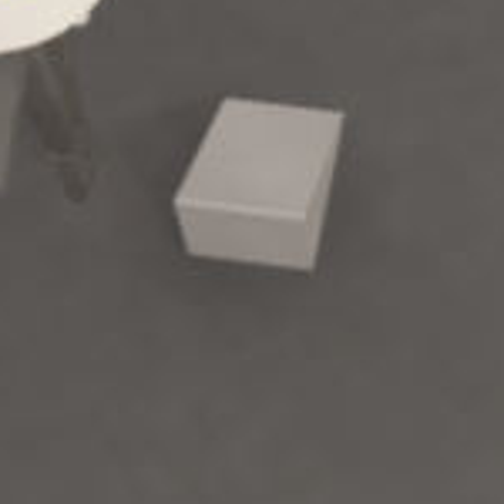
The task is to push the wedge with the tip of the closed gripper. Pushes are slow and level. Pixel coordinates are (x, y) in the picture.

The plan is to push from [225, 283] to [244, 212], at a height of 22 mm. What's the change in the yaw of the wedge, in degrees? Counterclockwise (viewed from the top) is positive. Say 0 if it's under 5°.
0
